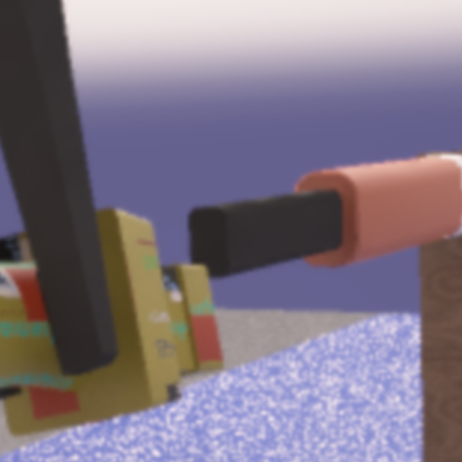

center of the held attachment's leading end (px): x=181, y=325
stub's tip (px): x=208, y=243
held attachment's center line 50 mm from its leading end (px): x=28, y=325
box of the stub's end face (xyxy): [188, 206, 229, 278]
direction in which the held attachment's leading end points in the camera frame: [0.42, -0.08, 0.90]
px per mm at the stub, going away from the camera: 4.5
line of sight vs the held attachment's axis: 26°
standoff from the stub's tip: 18.4 mm
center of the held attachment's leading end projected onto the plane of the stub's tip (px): x=231, y=310
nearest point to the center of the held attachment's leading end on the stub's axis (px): x=156, y=253
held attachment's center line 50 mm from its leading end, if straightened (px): x=4, y=377
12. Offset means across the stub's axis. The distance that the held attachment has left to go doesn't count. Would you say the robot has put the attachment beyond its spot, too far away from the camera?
No
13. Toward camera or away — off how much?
1.6 mm toward the camera.
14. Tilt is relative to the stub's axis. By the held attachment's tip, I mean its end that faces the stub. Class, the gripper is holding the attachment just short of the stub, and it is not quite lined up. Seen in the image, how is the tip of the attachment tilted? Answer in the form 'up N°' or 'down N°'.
down 8°
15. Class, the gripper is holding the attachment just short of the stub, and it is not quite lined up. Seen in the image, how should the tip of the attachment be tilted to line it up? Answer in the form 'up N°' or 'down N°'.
up 8°
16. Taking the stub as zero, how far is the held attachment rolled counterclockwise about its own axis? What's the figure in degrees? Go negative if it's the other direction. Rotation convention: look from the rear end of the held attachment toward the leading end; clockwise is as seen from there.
+13
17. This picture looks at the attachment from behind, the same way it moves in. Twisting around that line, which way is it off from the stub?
Counterclockwise.
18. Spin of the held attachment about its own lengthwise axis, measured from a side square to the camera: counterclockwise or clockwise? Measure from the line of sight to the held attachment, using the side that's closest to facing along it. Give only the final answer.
counterclockwise
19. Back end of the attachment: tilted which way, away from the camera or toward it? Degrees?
Toward the camera, 7°
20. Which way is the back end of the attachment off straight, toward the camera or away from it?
Toward the camera, by 7°.
